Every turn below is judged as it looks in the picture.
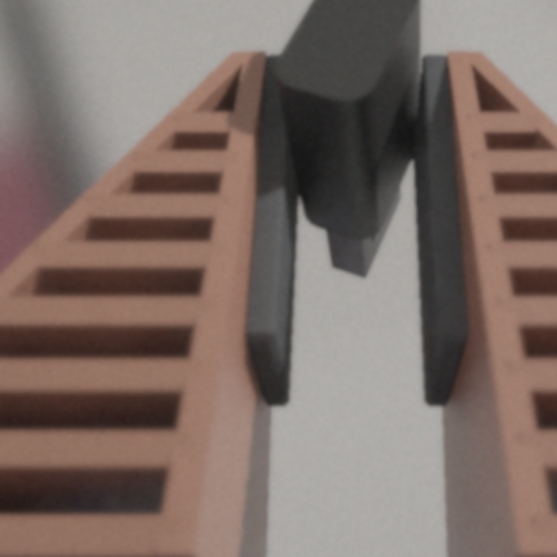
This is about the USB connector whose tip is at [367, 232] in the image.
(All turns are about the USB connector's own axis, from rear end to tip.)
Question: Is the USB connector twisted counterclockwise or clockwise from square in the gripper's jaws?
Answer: clockwise
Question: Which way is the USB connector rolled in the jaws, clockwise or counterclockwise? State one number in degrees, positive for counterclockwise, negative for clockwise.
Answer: -22
